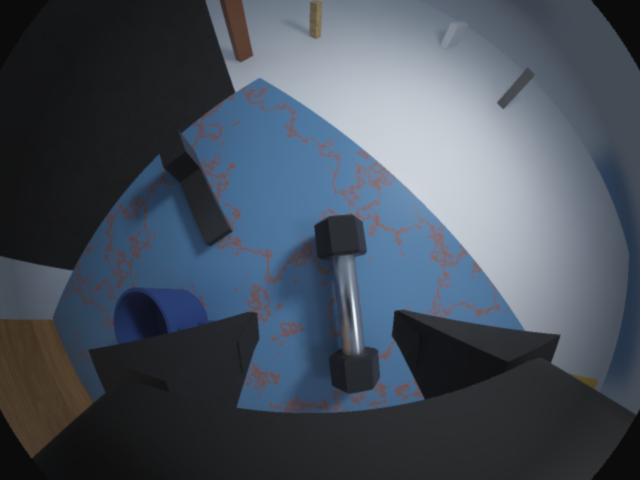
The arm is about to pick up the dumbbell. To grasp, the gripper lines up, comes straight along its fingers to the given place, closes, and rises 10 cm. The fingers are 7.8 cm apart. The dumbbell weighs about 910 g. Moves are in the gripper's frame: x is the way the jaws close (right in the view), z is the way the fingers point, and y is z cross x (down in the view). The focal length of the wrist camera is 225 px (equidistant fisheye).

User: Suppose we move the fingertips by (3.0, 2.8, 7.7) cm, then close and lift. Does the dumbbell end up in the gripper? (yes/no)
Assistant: no

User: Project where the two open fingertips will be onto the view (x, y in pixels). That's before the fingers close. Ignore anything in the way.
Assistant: (311, 318) and (393, 315)

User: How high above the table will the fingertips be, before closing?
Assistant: 4.2 cm
